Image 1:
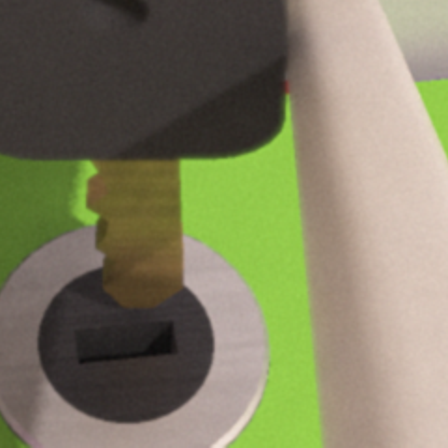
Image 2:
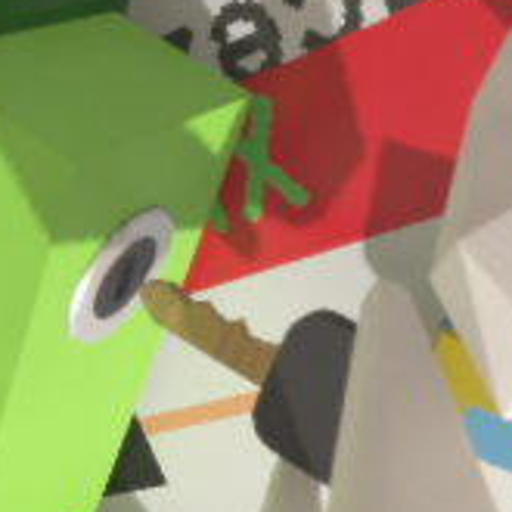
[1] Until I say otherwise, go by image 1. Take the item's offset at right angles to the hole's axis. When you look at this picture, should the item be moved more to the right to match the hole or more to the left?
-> left
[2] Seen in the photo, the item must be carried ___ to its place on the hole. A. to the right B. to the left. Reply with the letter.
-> B
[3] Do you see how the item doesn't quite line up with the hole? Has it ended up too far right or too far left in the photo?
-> It's ended up too far right.
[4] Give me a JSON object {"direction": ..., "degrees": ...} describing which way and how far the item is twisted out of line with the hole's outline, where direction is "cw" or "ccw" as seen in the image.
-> {"direction": "cw", "degrees": 8}
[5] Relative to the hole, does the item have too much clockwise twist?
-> Yes.
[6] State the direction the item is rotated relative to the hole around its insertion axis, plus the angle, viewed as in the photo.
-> clockwise, 8°
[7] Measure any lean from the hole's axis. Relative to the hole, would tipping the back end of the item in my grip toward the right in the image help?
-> Yes
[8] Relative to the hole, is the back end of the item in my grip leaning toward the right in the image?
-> No
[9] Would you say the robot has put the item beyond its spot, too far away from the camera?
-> Yes
